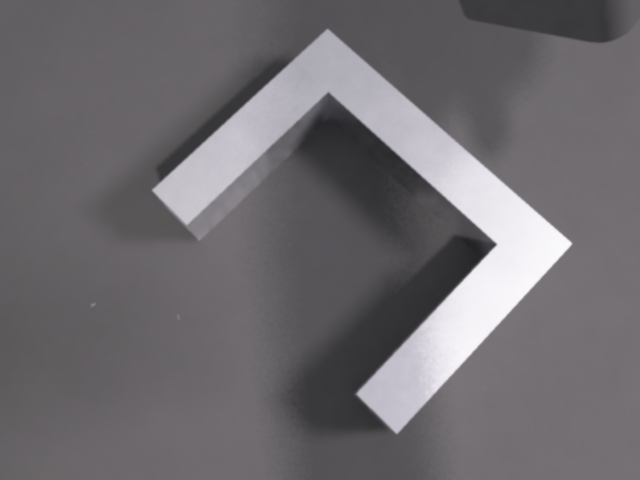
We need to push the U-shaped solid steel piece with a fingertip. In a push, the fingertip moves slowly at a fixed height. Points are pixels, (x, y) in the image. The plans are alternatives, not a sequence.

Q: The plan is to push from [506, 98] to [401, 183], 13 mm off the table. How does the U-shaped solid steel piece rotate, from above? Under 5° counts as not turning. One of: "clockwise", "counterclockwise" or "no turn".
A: no turn

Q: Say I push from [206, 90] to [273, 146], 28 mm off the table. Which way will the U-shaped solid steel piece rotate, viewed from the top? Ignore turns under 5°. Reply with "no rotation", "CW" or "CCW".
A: no rotation

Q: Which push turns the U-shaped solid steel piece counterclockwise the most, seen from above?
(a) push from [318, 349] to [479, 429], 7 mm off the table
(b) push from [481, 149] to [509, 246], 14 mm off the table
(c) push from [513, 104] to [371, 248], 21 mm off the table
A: (a)

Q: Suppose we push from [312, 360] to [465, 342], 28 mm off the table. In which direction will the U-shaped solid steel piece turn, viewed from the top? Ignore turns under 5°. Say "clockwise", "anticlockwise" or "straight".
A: anticlockwise

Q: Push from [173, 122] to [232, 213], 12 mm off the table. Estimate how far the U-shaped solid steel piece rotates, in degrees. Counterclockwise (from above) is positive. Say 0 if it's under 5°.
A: 13

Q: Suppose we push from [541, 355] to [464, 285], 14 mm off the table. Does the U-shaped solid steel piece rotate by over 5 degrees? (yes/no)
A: no
